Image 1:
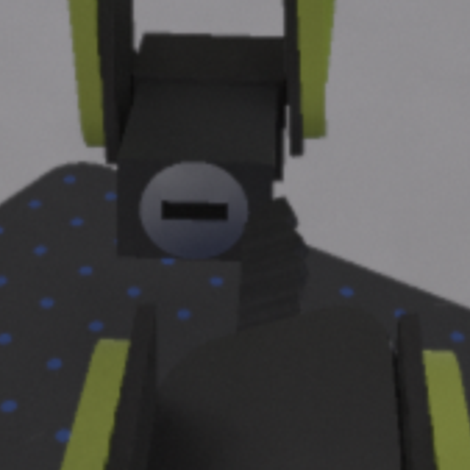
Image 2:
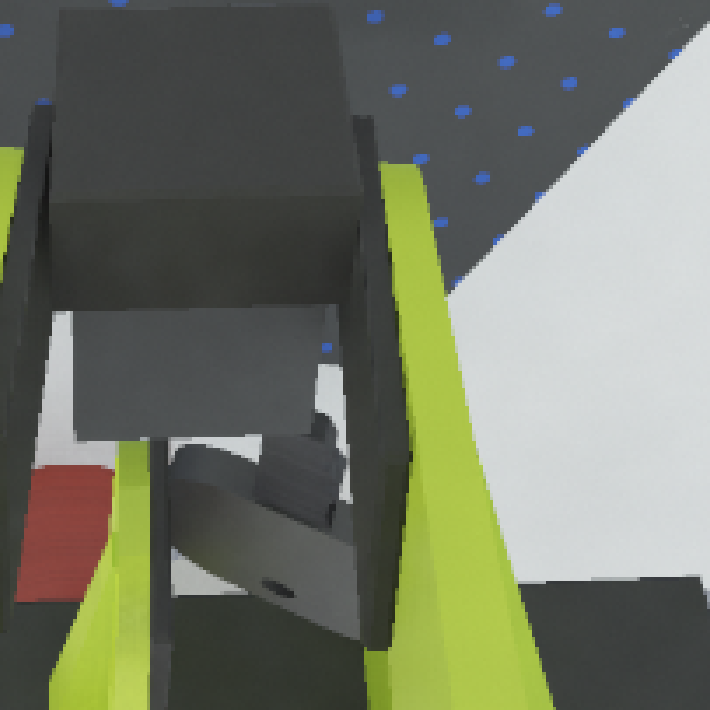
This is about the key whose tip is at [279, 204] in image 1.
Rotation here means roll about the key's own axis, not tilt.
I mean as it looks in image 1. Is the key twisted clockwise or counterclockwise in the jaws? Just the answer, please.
Counterclockwise

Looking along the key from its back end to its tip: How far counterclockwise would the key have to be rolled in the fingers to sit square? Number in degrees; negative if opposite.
-22
